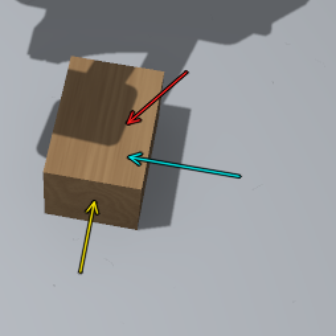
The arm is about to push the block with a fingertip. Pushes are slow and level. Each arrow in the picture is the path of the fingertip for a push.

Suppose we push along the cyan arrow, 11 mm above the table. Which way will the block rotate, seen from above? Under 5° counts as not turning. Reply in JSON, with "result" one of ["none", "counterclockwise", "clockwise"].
{"result": "none"}
